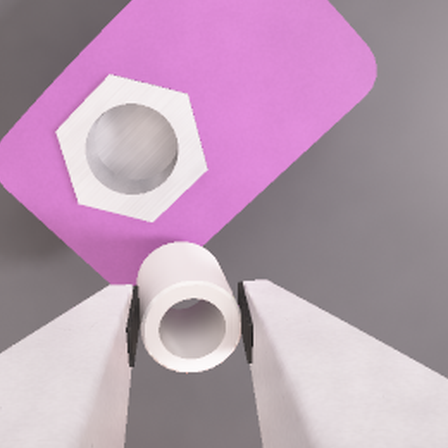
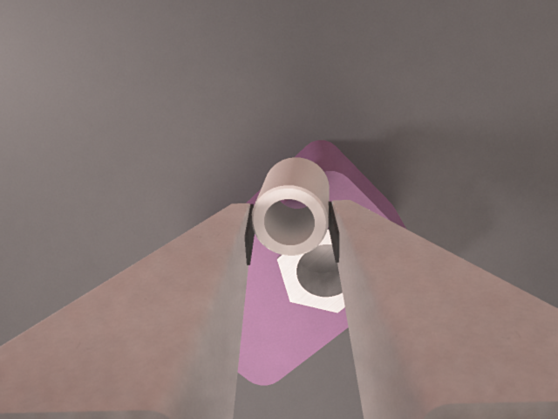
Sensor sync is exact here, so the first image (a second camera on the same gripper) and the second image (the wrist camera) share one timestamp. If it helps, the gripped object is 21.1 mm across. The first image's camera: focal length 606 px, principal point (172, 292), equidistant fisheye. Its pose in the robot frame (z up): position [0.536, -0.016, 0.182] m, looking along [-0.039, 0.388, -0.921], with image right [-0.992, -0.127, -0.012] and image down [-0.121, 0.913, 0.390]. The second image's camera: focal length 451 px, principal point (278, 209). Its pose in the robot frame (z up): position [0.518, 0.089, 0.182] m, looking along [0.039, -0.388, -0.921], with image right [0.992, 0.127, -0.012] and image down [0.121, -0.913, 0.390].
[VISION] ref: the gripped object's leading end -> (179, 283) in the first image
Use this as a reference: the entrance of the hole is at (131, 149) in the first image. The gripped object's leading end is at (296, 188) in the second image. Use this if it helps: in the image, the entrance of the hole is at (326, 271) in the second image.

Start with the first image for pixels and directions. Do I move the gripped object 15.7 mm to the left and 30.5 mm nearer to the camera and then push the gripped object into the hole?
Not yet. Swing the gripped object's tail end 6° to the left, pivoting on its leading end. Then make that move, and slide it straight in.
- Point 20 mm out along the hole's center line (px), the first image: (124, 165)
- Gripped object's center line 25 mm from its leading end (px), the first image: (192, 327)
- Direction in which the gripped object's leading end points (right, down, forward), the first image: [-0.09, -0.38, 0.92]
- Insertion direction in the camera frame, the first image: [0.01, -0.39, 0.92]
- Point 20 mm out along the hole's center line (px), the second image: (332, 303)
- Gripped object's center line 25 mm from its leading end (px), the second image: (289, 221)
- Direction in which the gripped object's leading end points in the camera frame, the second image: [0.11, -0.39, 0.91]
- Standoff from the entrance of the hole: 2.7 mm
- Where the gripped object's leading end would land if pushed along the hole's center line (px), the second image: (296, 186)
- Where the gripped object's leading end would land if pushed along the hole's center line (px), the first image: (179, 278)
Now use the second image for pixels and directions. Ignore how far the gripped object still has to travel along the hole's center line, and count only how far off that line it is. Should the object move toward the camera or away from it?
away
